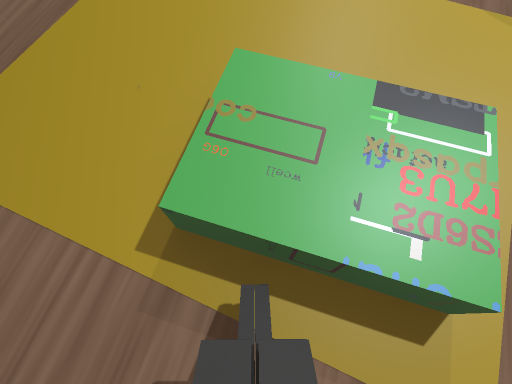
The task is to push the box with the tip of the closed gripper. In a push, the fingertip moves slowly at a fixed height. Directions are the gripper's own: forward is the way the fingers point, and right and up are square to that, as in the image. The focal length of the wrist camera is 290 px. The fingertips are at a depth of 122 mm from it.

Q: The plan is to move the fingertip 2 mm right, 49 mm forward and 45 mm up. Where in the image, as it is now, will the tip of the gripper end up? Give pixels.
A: [258, 155]

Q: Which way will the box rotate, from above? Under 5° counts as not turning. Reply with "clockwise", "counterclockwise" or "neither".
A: clockwise
